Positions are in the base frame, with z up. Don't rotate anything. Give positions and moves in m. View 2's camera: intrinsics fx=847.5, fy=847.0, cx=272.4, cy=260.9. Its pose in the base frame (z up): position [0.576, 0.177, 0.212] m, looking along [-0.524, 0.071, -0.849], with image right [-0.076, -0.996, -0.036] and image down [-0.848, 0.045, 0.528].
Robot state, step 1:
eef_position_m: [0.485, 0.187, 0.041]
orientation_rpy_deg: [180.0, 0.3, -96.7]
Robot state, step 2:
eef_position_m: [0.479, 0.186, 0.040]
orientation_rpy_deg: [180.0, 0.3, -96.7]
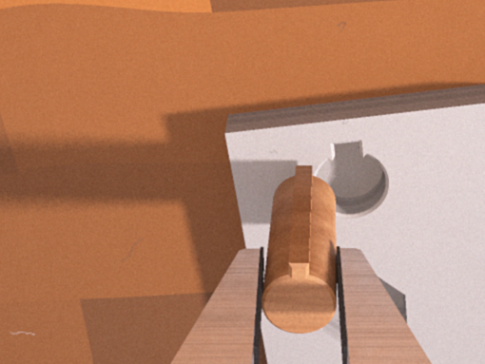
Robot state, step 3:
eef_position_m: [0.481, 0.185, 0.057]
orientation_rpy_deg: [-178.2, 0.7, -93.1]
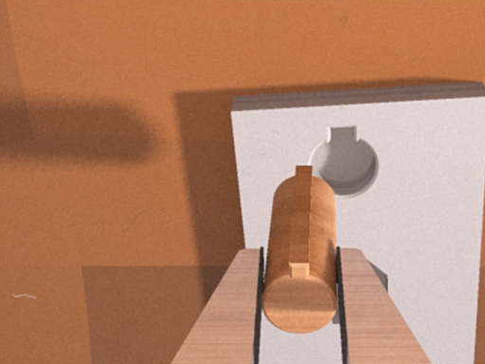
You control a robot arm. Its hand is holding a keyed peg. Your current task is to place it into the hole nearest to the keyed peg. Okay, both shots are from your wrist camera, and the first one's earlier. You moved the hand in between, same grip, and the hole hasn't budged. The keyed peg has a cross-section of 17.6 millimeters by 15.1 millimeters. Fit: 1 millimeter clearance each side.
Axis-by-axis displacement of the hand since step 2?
[0.002, -0.001, 0.017]
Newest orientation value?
[-178.2, 0.7, -93.1]
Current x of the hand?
0.481
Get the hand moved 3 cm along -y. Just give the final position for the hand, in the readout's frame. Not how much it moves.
[0.481, 0.155, 0.057]
